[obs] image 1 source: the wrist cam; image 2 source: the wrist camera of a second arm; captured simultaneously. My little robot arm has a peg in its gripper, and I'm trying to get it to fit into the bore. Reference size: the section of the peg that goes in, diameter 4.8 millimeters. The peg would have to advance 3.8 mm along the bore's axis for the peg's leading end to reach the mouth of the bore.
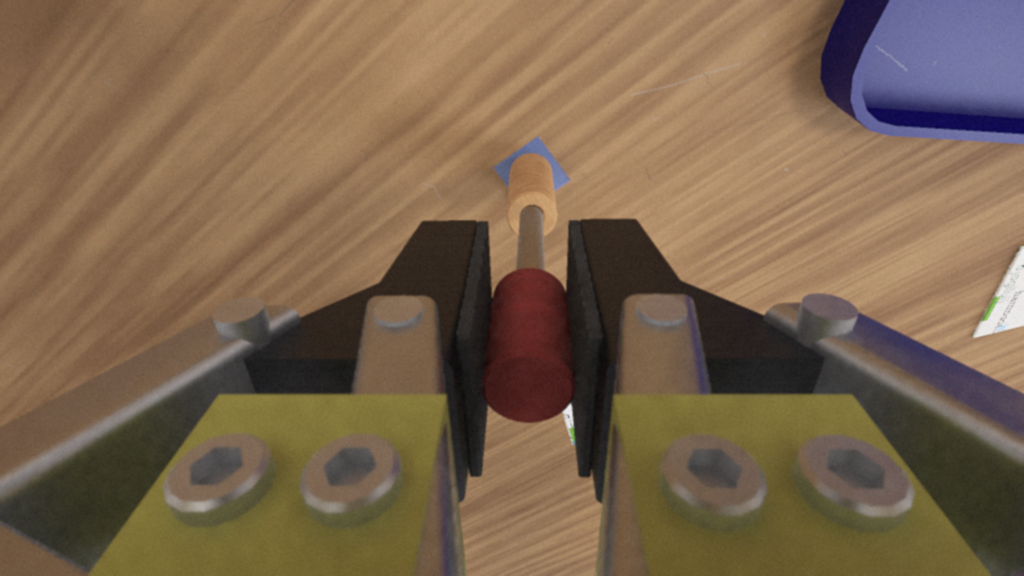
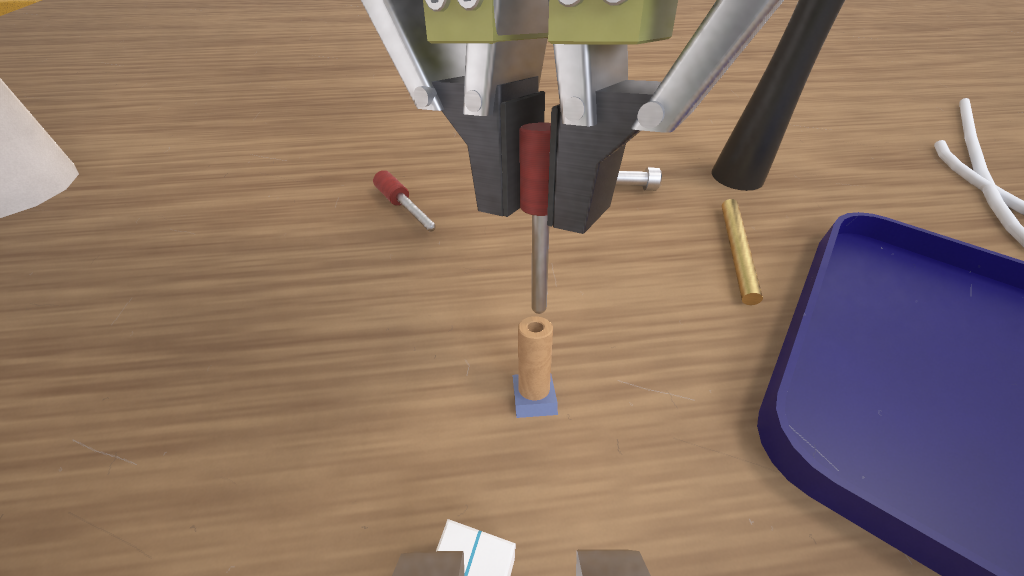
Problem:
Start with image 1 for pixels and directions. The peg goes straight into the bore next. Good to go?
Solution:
No. Move the peg 2 mm further from the camera. Then push it straight in.
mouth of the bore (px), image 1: [531, 216]
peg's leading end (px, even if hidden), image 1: [531, 213]
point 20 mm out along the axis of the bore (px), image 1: [532, 260]
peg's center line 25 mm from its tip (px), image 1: [530, 270]
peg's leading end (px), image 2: [538, 312]
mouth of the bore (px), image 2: [535, 326]
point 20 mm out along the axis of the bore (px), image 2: [536, 271]
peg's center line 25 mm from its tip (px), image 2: [540, 239]
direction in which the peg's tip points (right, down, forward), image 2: [0.02, 0.85, 0.53]
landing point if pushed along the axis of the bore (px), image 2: [538, 321]
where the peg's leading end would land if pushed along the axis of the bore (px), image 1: [531, 206]
